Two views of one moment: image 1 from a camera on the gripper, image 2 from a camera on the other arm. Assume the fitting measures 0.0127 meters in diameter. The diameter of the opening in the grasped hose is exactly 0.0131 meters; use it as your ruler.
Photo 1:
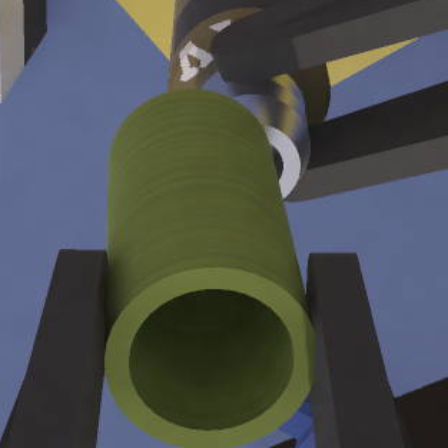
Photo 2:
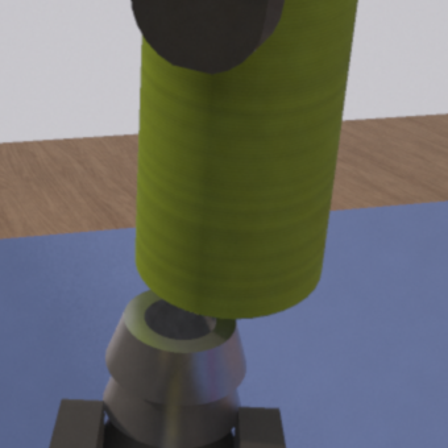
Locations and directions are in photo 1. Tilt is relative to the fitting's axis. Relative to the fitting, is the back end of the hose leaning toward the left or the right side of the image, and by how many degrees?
Toward the right side, 3.7 degrees
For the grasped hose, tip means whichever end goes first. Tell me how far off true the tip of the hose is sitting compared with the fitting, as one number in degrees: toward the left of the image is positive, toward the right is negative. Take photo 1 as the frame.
3.7°
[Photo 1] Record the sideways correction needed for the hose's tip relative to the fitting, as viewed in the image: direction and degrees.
Right, 3.7°
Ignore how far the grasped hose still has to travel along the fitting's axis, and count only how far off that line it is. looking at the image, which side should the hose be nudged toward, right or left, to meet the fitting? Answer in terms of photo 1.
right
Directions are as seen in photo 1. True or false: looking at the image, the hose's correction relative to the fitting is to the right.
True
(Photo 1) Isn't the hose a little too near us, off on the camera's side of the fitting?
Yes
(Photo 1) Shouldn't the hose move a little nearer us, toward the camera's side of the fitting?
No
